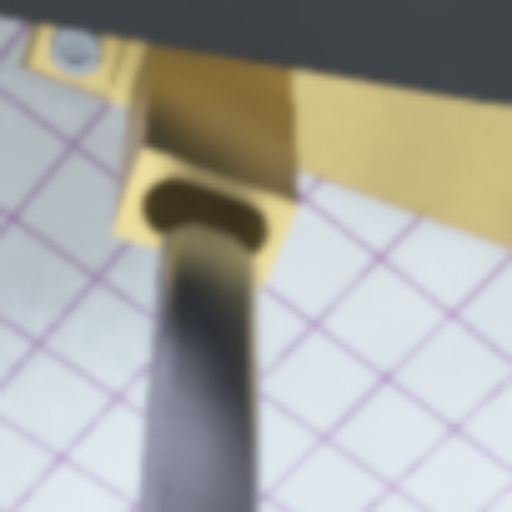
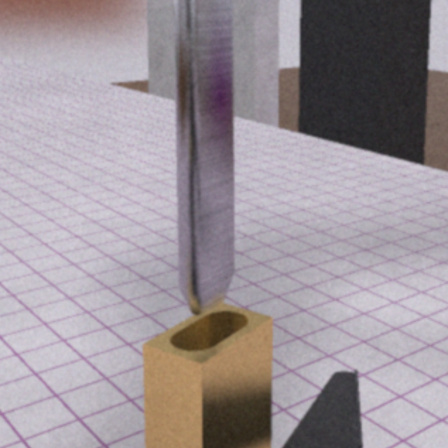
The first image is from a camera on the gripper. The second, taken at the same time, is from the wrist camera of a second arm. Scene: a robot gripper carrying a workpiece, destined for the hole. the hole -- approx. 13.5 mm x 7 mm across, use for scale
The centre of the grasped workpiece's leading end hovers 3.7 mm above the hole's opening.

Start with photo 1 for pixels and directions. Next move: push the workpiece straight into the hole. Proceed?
Yes. It's lined up and straight, so push it straight in.
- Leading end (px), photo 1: (209, 239)
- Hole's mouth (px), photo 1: (205, 219)
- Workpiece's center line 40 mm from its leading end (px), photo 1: (201, 465)
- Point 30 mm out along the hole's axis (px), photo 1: (199, 374)
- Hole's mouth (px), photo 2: (210, 329)
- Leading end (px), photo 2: (207, 306)
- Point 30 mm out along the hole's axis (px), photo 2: (208, 121)
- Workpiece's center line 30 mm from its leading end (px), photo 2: (205, 93)
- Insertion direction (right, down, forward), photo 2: [-0.01, 0.98, 0.18]
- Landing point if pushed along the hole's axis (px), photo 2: (207, 331)
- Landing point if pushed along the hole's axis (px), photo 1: (210, 222)
